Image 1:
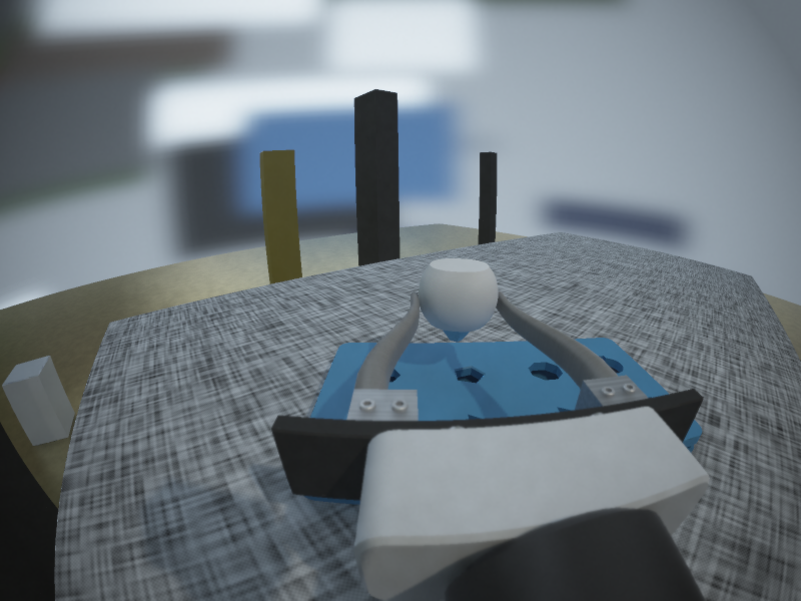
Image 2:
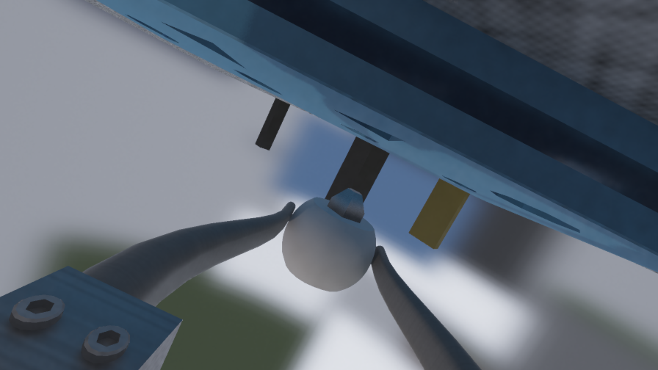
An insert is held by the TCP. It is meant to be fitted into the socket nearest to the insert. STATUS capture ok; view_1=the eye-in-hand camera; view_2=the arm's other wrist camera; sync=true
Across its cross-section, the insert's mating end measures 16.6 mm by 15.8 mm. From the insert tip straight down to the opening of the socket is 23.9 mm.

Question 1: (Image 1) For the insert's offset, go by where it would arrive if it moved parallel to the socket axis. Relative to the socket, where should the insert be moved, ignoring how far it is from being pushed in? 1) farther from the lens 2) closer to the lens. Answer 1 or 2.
1

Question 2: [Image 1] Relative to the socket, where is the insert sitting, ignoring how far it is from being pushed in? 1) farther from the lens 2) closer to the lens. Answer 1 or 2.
2

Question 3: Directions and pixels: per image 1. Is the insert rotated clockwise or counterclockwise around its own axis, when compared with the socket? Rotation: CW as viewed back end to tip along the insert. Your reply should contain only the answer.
Clockwise
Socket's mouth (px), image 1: (469, 374)
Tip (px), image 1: (455, 339)
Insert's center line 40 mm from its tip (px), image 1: (459, 270)
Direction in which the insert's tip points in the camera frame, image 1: [0.01, 0.94, 0.33]
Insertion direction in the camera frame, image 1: [0.01, 0.95, 0.33]
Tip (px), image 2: (355, 191)
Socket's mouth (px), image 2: (360, 134)
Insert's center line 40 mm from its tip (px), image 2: (316, 265)
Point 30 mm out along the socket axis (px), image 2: (330, 193)
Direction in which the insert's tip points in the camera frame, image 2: [0.44, -0.88, -0.15]
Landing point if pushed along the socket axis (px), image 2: (379, 143)
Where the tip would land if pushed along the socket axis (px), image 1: (453, 374)

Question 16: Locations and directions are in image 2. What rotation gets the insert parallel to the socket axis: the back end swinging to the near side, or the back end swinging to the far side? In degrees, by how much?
0°
